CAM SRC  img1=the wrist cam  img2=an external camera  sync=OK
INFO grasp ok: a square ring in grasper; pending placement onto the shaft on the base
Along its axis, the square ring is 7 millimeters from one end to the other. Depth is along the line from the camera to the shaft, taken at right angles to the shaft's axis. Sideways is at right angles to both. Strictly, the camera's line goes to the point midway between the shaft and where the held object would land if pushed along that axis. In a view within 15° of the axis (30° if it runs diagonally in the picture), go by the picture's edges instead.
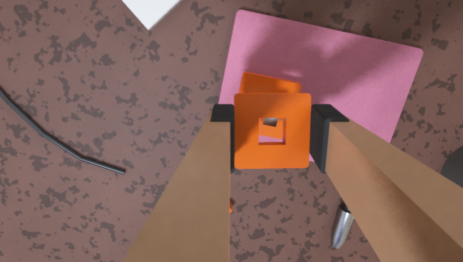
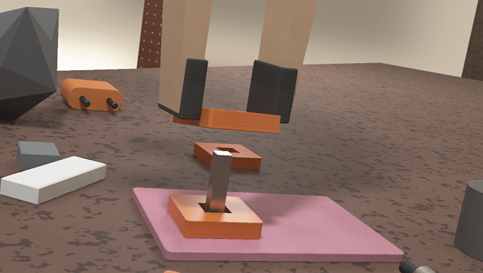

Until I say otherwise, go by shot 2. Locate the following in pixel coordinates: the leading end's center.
(224, 128)
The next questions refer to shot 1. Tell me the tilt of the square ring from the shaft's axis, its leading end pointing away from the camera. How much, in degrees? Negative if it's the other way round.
+7.8
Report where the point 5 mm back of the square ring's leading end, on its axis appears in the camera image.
(271, 130)
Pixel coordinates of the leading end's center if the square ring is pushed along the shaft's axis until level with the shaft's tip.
(267, 122)
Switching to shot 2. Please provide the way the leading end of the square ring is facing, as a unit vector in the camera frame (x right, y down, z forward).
[-0.10, 0.99, 0.04]
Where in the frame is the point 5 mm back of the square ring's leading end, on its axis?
(225, 114)
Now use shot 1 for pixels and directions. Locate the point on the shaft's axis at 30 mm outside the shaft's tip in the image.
(280, 142)
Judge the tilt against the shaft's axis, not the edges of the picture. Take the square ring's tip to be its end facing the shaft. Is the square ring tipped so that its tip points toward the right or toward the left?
Its tip points toward the left.
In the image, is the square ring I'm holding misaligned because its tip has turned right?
No
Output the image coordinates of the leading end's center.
(269, 129)
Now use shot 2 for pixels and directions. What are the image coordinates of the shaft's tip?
(222, 153)
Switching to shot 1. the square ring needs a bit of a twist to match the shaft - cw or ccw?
cw
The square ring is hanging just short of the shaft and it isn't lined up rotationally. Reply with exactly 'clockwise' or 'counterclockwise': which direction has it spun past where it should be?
counterclockwise
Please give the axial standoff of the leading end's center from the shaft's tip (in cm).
1.01
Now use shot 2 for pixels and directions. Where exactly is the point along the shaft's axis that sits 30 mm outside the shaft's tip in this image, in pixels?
(234, 75)
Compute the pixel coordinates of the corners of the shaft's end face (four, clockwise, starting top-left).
(213, 150), (227, 151), (232, 155), (217, 154)
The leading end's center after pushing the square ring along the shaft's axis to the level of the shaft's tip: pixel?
(220, 153)
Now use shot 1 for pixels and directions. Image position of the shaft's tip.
(271, 119)
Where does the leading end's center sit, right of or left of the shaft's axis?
Left
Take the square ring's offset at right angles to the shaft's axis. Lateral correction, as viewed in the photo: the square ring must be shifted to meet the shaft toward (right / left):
Right
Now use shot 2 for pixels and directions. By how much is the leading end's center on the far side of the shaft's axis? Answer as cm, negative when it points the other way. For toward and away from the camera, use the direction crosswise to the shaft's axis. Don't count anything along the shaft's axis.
-0.19
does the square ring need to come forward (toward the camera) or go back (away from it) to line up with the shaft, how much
back, 1.9 mm
